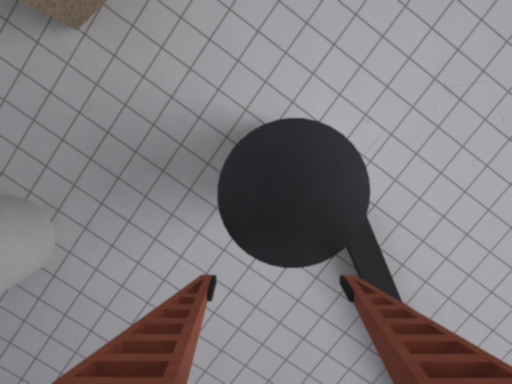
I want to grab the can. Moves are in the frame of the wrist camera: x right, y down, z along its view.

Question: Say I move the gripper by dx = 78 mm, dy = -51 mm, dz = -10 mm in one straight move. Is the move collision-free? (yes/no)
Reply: no

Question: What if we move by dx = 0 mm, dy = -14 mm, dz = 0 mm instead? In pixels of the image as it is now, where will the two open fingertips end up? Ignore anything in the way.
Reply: [216, 247] and [339, 247]

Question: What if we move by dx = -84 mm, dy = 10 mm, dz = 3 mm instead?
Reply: [36, 297] and [156, 297]
